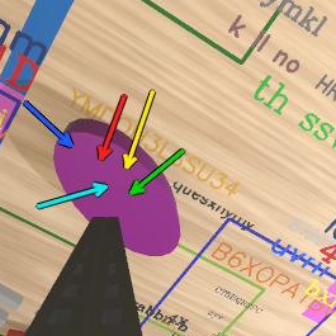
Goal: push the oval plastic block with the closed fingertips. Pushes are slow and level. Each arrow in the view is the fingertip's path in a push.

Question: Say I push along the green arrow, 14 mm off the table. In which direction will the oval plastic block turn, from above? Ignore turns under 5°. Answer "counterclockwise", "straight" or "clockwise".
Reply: clockwise

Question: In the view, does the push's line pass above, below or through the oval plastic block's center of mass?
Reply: Below it

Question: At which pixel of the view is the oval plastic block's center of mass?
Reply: (120, 188)

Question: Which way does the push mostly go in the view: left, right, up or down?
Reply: left

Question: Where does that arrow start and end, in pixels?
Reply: From (182, 151) to (132, 192)
